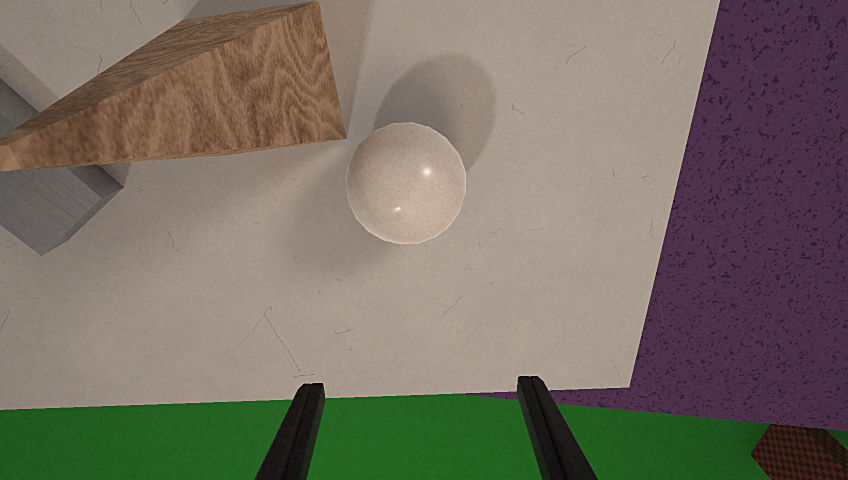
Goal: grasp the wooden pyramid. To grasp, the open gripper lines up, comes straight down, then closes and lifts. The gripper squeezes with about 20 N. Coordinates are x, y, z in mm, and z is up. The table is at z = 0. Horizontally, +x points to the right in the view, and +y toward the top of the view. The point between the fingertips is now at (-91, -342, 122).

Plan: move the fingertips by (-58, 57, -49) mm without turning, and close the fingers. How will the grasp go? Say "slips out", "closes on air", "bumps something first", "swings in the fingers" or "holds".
holds

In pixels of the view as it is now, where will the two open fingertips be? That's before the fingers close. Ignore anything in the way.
(98, 65) and (256, 62)

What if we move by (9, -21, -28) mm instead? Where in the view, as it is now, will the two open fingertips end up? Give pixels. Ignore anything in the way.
(384, 373) and (520, 369)

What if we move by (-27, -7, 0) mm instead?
(194, 419) and (382, 412)

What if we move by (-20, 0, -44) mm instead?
(283, 279) and (414, 275)

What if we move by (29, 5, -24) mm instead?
(459, 300) and (613, 295)

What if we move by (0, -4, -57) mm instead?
(358, 268) and (476, 265)

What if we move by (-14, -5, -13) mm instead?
(278, 365) and (443, 360)

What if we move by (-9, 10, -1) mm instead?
(273, 347) and (473, 341)
